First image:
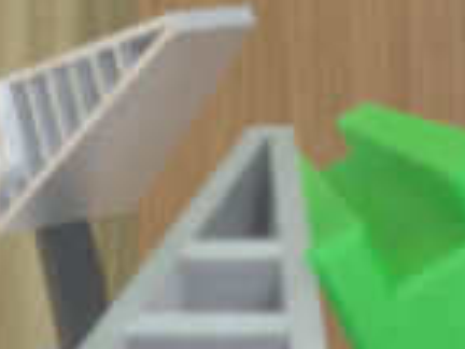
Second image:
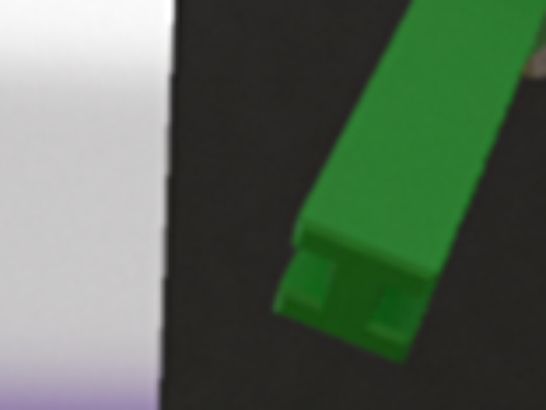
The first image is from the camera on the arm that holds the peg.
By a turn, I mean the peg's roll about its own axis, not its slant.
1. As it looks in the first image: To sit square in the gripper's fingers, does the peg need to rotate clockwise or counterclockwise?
clockwise
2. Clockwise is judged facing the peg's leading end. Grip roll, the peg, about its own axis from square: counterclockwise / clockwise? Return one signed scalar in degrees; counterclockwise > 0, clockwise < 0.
-28
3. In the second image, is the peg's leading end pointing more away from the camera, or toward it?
toward
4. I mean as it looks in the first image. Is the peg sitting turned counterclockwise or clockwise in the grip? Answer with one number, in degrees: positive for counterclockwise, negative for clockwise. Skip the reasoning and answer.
+28
